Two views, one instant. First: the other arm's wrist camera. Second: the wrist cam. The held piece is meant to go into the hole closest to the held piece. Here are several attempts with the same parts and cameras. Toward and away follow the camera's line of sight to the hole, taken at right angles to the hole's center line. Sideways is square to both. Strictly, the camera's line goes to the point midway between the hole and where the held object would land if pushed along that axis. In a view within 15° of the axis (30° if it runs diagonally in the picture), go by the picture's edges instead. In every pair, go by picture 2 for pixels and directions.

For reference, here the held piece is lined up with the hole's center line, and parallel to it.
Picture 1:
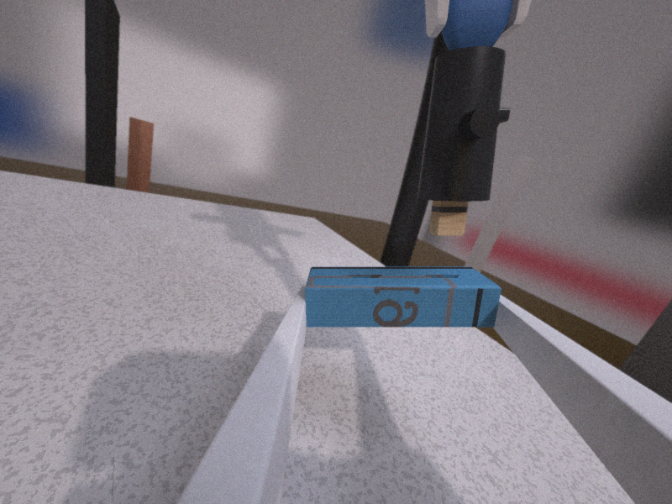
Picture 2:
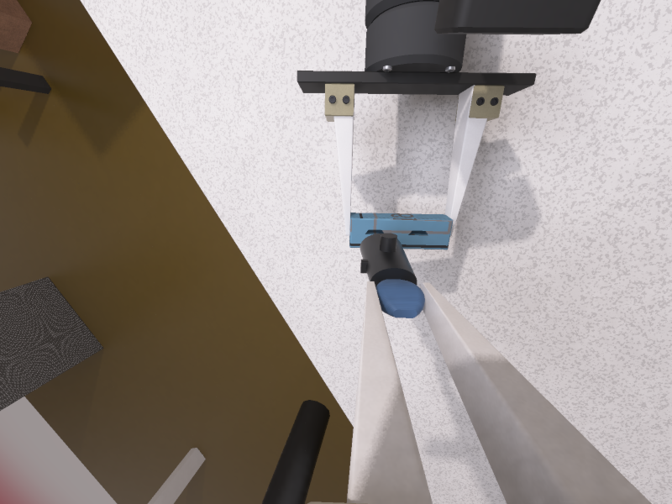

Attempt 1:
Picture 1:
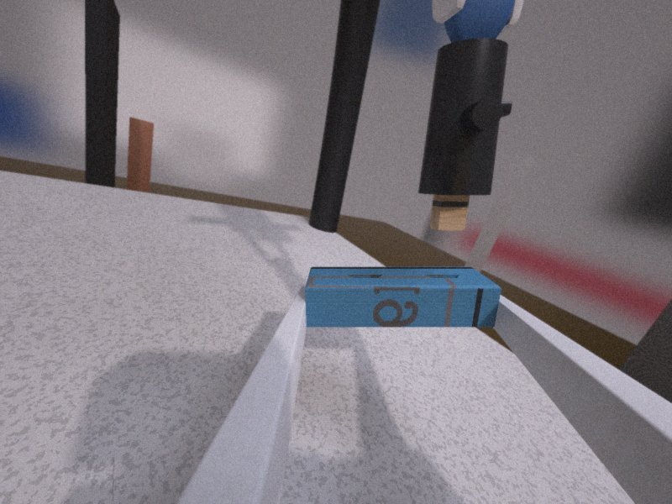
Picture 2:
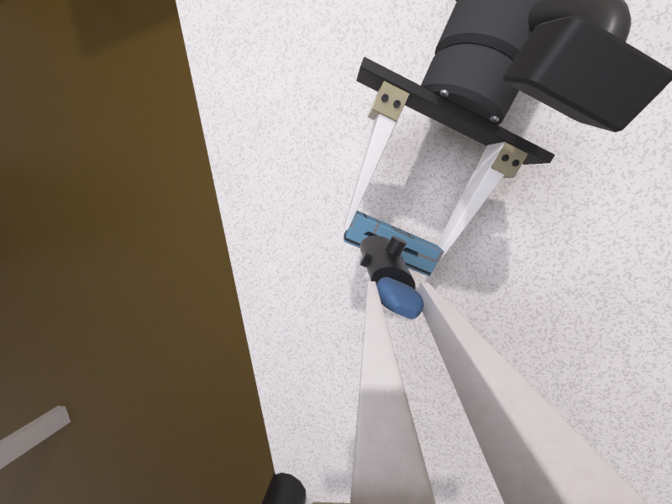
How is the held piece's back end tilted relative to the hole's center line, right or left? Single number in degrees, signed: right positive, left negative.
-0.3

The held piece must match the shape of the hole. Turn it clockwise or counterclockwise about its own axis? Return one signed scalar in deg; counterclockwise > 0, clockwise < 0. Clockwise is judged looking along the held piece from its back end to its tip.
0.0

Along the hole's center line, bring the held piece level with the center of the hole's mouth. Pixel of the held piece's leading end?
(373, 235)

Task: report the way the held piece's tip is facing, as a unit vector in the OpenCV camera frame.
[0.01, -0.34, 0.94]

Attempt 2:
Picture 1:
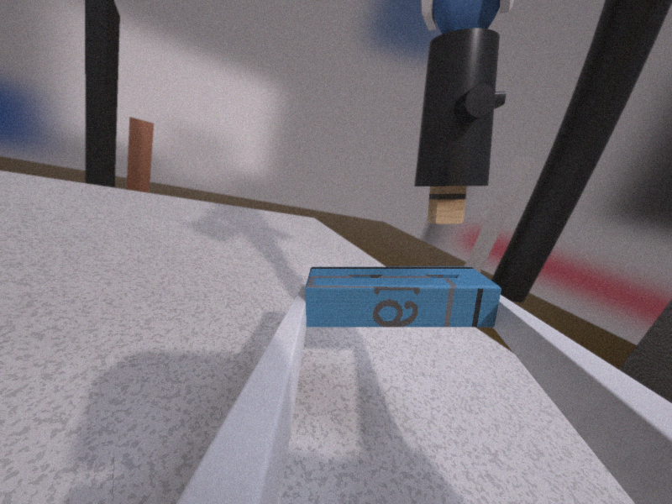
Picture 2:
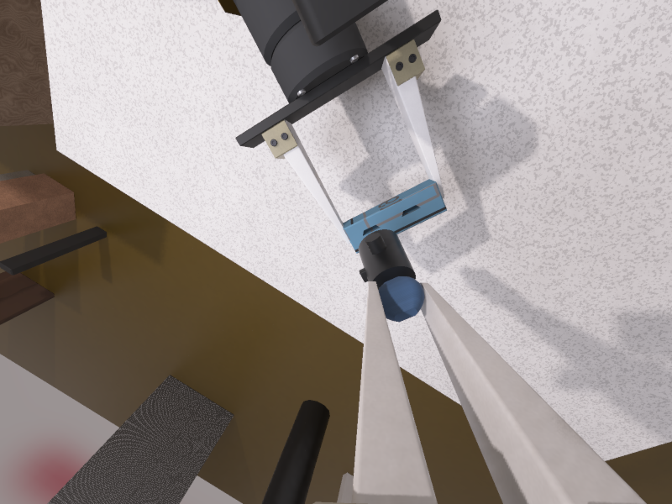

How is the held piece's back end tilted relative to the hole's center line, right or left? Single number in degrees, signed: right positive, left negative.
0.8

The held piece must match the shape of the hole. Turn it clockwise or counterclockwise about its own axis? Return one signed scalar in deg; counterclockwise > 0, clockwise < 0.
0.4

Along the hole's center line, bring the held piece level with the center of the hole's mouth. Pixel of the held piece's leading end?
(371, 227)

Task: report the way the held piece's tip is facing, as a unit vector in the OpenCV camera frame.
[-0.01, -0.41, 0.91]
